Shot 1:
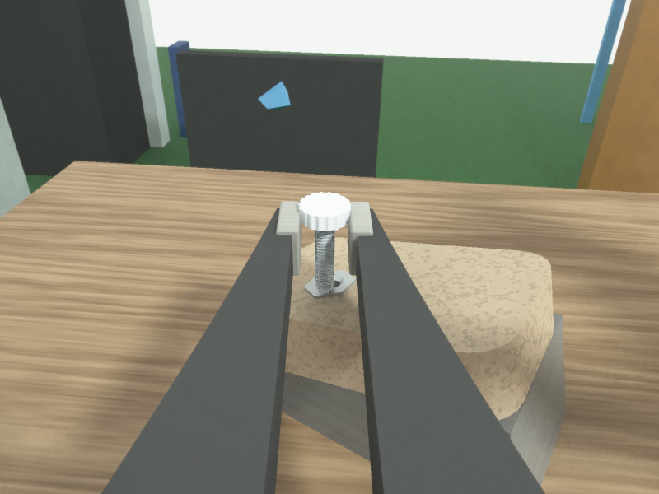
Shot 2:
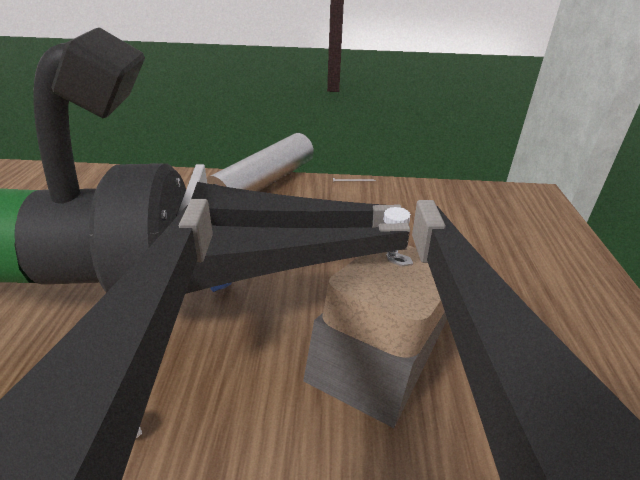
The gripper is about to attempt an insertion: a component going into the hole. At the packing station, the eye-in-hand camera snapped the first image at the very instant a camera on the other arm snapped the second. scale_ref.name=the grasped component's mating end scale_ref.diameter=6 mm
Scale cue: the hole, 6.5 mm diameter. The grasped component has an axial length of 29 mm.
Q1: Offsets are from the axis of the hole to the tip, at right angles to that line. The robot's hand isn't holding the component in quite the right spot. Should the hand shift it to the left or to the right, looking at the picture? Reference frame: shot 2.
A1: It should shift it to the right.
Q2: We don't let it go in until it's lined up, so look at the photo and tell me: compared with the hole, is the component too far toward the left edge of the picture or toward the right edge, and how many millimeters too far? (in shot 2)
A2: Toward the left edge, 5 mm
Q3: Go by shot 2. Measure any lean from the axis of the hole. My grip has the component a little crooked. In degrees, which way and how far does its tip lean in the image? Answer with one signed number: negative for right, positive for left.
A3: -5°
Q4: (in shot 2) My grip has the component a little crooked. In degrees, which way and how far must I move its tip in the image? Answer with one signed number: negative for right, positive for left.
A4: 5°
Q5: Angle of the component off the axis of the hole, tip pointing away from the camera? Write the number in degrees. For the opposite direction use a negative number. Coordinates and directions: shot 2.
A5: 15
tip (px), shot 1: (324, 287)
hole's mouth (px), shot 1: (329, 282)
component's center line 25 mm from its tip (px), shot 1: (324, 216)
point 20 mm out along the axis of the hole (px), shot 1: (316, 224)
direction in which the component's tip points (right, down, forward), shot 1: [-0.01, 0.84, 0.54]
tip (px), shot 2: (392, 255)
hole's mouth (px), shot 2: (399, 258)
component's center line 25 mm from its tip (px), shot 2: (396, 219)
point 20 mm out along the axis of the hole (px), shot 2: (407, 227)
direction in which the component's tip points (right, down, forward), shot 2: [0.00, 0.82, 0.57]
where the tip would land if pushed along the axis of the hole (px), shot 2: (391, 256)
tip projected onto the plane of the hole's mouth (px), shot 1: (325, 290)
